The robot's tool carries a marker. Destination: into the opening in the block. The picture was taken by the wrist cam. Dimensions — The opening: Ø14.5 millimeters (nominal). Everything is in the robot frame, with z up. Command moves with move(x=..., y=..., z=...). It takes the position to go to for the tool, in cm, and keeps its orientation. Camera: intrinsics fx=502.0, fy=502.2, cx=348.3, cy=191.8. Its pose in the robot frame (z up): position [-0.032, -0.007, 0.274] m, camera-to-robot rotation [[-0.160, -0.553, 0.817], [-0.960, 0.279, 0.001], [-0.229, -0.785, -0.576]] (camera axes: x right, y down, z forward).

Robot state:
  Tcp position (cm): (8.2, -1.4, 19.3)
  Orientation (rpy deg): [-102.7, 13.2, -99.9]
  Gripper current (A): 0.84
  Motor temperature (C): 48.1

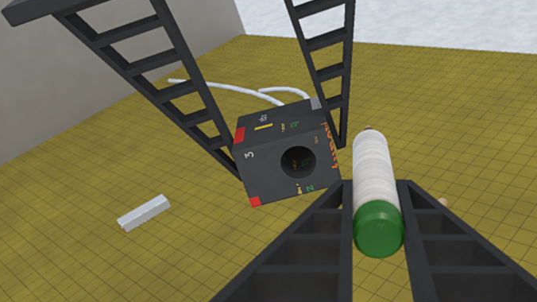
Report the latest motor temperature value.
48.1 C
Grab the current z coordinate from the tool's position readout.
19.3 cm
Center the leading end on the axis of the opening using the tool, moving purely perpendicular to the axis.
move(x=8.1, y=1.6, z=18.6)
